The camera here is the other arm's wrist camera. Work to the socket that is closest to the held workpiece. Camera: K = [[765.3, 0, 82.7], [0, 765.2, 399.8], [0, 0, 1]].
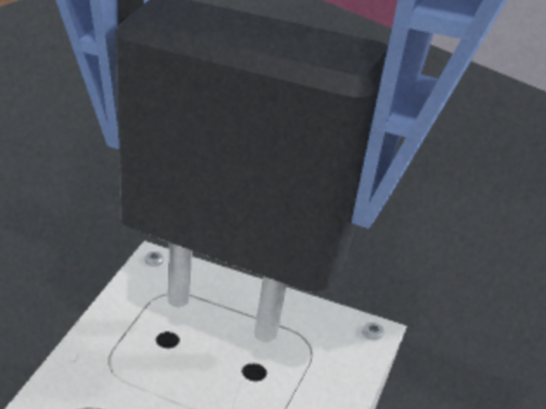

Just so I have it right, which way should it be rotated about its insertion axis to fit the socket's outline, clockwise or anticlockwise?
Anticlockwise

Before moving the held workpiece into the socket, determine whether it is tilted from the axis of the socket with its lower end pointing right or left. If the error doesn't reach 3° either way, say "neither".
neither

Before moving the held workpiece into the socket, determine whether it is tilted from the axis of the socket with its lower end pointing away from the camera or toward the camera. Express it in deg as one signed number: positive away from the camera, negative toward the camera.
1.5

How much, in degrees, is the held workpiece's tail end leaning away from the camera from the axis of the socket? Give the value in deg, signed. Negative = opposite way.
-1.5

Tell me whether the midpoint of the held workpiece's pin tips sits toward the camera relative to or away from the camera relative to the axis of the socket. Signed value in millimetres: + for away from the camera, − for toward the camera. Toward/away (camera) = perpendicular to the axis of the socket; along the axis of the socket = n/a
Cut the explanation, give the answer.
3.5

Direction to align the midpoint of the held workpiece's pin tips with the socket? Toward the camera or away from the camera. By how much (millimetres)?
Toward, 3.5 mm

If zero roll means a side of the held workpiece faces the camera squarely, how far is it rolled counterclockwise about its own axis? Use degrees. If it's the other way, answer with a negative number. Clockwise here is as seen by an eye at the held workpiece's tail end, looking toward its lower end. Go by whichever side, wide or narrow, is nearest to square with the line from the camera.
-22.6
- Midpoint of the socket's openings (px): (210, 355)
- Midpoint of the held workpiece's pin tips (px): (220, 318)
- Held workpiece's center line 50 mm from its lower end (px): (247, 75)
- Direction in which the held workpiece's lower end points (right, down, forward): [0.06, 0.63, 0.78]
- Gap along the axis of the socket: 7.3 mm
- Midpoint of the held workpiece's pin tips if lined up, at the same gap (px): (213, 329)
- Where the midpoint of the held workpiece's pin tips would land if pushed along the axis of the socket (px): (217, 344)
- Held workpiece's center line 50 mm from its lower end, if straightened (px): (251, 71)
